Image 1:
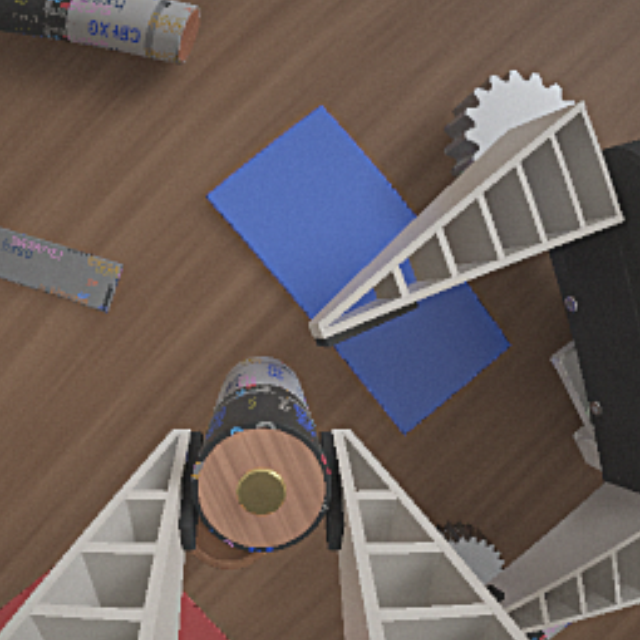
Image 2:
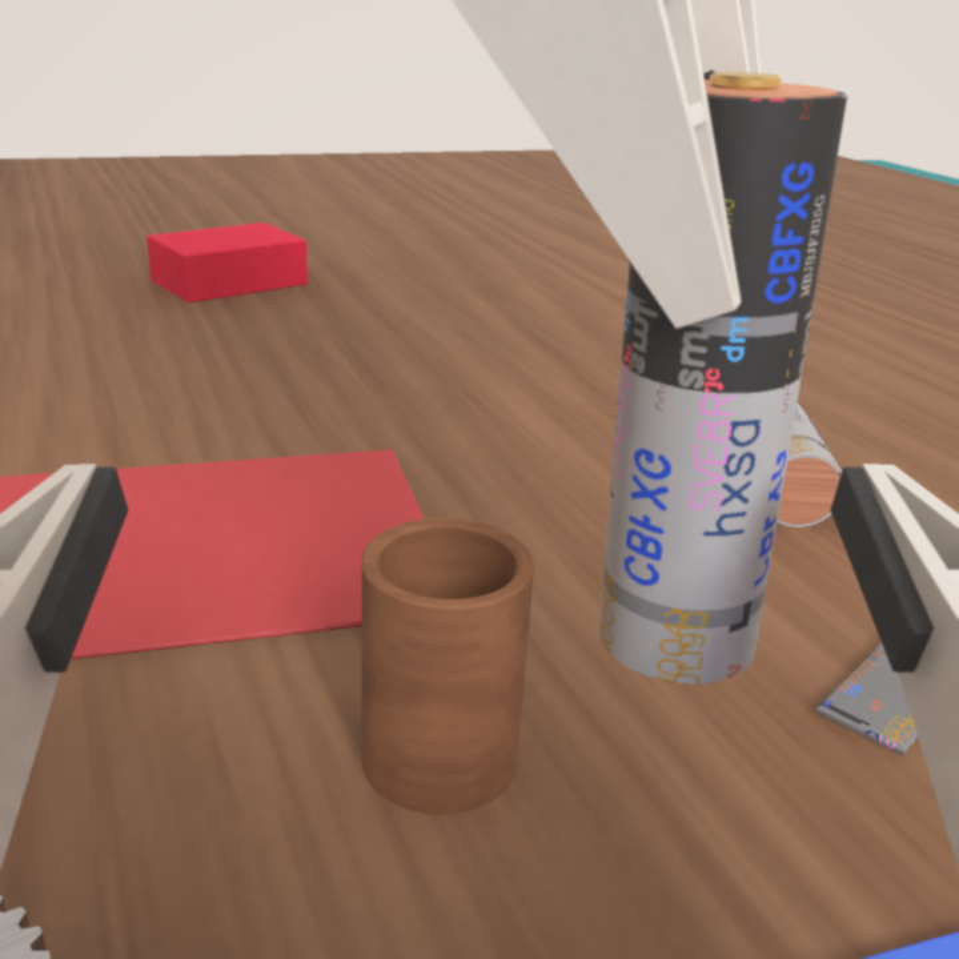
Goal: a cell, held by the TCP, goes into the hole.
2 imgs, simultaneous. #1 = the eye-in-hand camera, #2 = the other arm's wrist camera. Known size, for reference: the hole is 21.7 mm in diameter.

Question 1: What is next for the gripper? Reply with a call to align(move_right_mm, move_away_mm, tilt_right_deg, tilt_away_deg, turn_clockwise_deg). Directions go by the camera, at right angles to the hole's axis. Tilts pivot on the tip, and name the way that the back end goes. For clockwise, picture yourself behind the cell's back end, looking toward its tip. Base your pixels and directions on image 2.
align(-34.0, 19.3, 2, -1, 0)
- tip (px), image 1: x=261, y=396
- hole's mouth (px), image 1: x=227, y=527
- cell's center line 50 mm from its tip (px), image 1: x=261, y=451
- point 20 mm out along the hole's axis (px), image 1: x=224, y=557
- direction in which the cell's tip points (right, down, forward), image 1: [0.00, -0.27, 0.96]
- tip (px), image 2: x=676, y=638
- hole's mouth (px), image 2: x=448, y=558
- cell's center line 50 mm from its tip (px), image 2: x=721, y=274
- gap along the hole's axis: 2.9 mm
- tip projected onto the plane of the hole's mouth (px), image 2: x=673, y=656
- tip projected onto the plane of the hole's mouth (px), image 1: x=261, y=394
